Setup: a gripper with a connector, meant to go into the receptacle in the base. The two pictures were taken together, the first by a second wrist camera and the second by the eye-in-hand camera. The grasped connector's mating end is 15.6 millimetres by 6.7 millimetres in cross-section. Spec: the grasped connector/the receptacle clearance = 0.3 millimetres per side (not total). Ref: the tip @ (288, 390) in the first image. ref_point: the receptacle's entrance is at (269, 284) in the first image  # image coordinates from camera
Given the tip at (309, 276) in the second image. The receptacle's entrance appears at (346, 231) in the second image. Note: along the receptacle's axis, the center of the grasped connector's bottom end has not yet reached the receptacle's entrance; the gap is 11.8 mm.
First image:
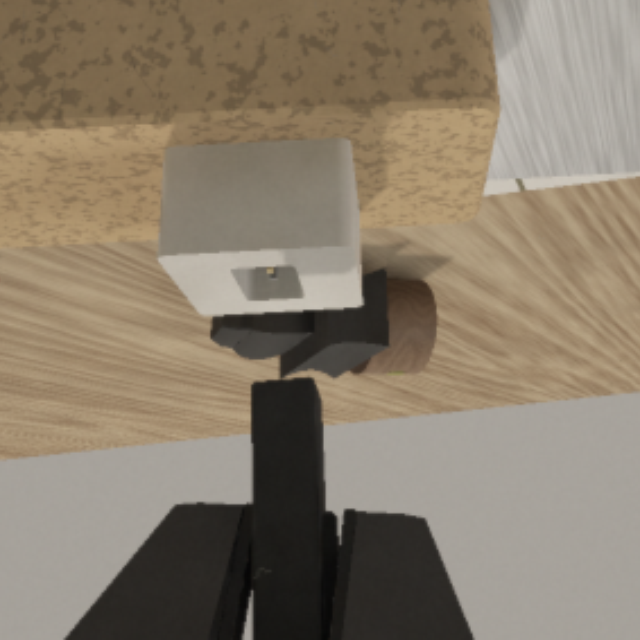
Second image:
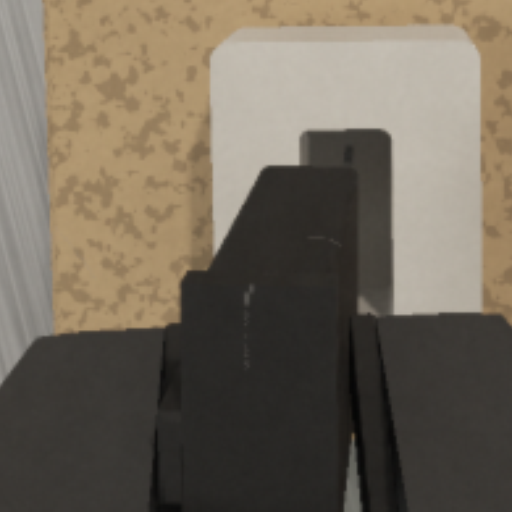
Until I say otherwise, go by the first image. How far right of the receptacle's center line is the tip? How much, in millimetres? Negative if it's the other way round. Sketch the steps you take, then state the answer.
Tip at (288, 390), receptacle at (269, 284)
Gap along the axis ≈ 11.8 mm
Pushed straight in, it lands at (288, 283)
Its miss has a component of 18.7 px right
Scale that way ≈ 8.57 px/mm
Offset = 18.7 / 8.57 = 2.2 mm
Answer: 2.2
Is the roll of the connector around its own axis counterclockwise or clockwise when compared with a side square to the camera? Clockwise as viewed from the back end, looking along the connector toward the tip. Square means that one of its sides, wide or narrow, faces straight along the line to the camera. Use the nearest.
Counterclockwise
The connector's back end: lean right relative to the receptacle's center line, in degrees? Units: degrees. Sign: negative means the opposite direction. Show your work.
Tip at (288, 390)
20 mm back along its center line: (293, 600)
If it were straight, that would be at (288, 600)
The difference has a component of 4.8 px right
At about 9.88 px/mm, that's 4.8 / 9.88 = 0.5 mm
Its back end leans asin(0.5 / 20) = 1° that way, so its tip points left
Answer: 1
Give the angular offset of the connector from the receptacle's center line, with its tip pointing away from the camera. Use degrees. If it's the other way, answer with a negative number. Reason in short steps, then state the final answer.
If it were straight, the connector would be seen about 82° from end-on
It's seen about 81° from end-on
Its back end leans 82 - 81 = 1° towards the camera, so its tip points away from the camera
Answer: 1
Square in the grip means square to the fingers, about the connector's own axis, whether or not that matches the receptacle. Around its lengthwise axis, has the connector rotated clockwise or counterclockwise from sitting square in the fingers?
Clockwise
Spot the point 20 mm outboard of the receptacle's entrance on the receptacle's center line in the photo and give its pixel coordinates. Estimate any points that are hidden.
(268, 473)
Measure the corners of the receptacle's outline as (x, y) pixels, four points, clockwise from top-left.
(229, 268), (294, 265), (306, 298), (247, 301)
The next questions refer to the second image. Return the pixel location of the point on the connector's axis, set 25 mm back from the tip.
(265, 440)
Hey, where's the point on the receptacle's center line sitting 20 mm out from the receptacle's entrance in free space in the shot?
(337, 317)
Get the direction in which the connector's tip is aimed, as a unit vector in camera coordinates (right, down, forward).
[0.08, -0.10, 0.99]
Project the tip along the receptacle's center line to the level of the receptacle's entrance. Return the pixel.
(318, 231)
